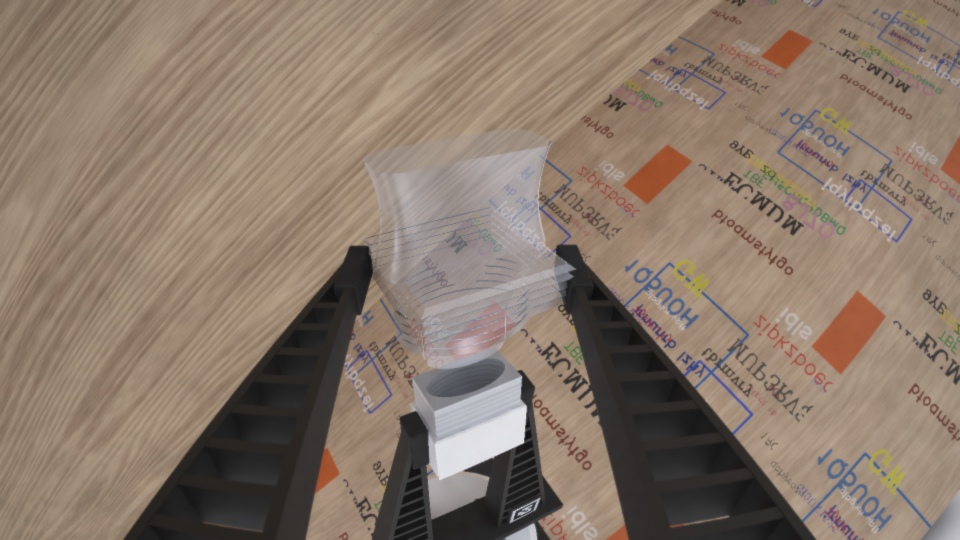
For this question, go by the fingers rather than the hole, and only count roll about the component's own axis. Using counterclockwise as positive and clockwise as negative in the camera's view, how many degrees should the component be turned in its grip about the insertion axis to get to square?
-27°
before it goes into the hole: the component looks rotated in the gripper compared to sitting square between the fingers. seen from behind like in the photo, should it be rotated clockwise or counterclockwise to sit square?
clockwise
